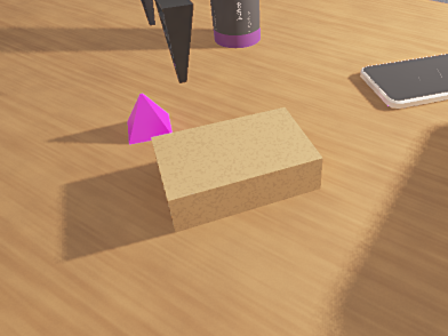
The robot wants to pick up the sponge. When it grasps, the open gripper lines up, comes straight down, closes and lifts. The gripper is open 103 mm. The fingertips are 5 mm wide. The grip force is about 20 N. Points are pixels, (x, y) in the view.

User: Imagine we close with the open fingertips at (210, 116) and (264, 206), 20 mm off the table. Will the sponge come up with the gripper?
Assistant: Yes.
